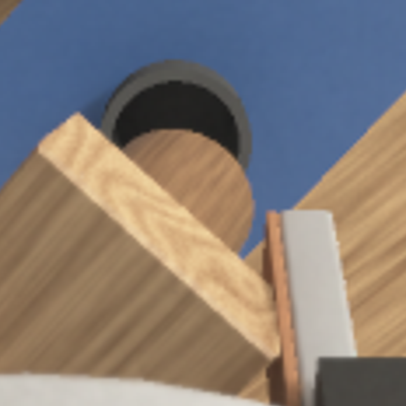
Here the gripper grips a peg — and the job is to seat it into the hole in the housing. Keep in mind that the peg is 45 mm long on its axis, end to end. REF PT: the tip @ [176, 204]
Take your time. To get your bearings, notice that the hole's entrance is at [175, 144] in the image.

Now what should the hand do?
Tilt the peg's tail end 15° right and 2° up in the image, pivoting on its tip. Shift the peg 1 mm down in the image. Then guide it straight in.
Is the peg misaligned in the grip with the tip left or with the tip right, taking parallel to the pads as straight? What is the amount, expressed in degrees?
Right, 15°
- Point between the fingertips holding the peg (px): [87, 256]
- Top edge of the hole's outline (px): [175, 81]
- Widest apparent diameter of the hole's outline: 129 px
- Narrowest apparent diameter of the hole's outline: 124 px
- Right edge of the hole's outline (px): [239, 144]
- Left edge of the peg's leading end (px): [102, 198]
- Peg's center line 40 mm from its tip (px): [79, 330]
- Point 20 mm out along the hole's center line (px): [178, 177]
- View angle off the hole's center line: 14°
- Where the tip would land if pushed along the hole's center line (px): [172, 138]
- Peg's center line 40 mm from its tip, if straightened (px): [184, 321]
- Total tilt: 15°
